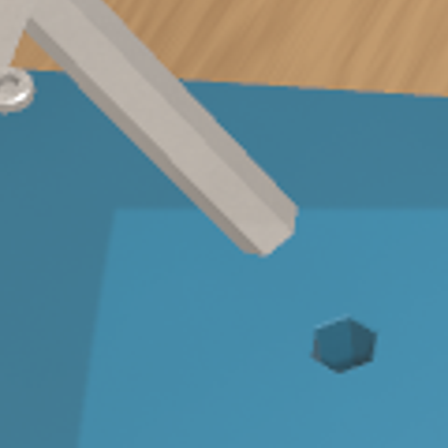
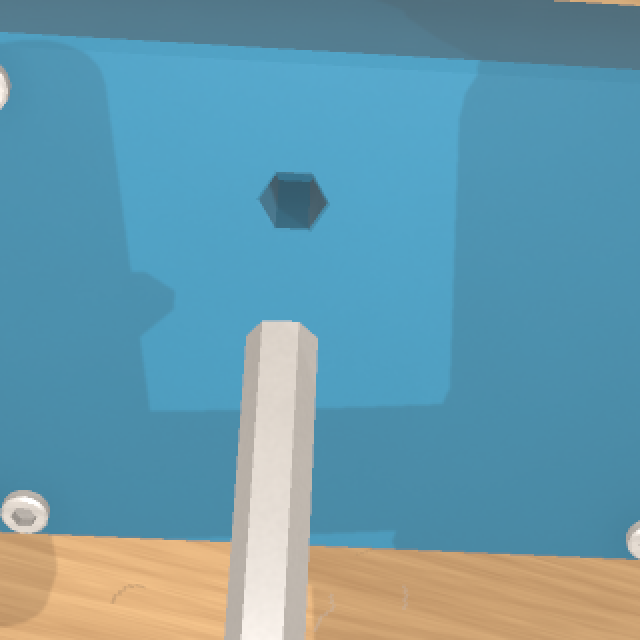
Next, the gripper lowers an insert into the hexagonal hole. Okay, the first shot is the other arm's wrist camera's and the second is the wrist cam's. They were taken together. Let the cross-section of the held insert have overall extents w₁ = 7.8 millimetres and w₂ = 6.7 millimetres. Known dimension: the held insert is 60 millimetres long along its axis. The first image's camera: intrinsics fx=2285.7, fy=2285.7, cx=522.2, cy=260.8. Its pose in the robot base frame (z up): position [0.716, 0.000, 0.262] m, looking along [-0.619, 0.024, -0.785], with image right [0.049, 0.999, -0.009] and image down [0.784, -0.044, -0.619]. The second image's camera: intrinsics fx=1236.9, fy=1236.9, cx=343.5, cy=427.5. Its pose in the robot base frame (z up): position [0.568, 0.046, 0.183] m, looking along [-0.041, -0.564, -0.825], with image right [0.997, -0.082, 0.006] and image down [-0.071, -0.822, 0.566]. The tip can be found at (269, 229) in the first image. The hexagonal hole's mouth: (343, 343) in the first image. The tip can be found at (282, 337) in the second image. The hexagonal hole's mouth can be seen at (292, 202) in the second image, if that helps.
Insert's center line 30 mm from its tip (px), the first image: (102, 56)
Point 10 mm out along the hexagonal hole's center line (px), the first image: (337, 291)
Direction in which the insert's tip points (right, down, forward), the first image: [0.49, 0.58, 0.65]
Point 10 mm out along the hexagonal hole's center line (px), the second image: (290, 239)
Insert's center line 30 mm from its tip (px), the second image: (266, 602)
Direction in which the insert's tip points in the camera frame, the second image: [0.03, -0.90, 0.44]
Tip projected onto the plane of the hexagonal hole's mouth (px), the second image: (287, 254)
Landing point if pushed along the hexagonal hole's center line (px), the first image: (286, 336)

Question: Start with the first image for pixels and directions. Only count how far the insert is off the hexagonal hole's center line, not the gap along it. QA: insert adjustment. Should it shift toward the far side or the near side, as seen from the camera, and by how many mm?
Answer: Near side, 2.1 mm

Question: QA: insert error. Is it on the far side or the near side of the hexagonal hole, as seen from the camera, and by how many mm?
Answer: Far side, 2.1 mm

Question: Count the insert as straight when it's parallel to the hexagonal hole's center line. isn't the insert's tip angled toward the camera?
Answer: yes

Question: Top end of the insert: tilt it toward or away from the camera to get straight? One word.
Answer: toward

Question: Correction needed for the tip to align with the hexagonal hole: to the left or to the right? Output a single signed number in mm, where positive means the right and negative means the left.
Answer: +6.5

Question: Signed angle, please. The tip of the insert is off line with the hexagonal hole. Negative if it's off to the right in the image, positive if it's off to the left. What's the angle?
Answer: -28°

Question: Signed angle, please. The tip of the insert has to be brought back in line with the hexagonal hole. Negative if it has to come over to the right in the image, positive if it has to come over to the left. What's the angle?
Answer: 28°

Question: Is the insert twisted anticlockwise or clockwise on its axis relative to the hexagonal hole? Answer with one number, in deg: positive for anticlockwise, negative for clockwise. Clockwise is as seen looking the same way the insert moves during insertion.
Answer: +3

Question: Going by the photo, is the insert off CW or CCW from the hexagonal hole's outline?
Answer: It's off 3° CCW.
